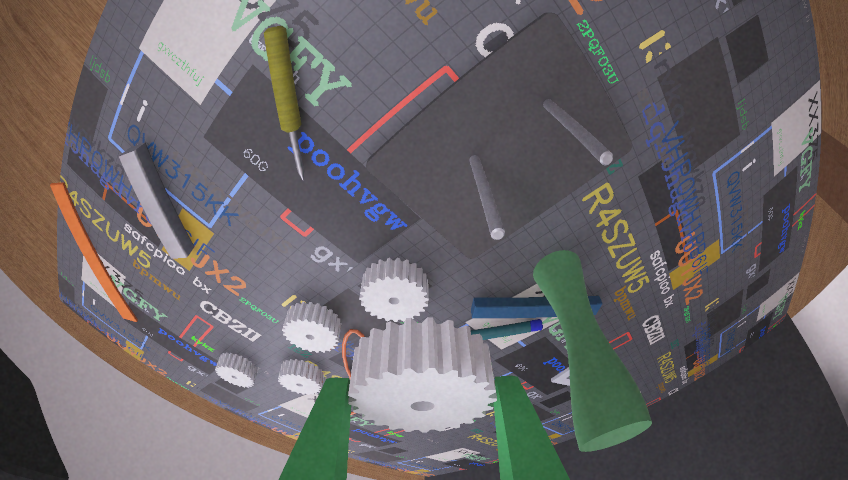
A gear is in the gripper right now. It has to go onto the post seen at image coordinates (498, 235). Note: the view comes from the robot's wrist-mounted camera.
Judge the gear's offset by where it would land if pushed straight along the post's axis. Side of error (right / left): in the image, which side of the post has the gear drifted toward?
Left

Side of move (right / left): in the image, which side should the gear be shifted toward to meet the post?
Right

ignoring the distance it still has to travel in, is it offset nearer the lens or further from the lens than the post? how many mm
further from the lens, 22.0 mm

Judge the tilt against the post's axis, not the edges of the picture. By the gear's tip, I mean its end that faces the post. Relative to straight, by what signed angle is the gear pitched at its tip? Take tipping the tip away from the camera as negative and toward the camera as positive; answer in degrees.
-2.7°

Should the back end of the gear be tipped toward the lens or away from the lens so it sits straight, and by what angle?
Away from the lens, 2.7°

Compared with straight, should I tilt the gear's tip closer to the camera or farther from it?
Closer to the camera.
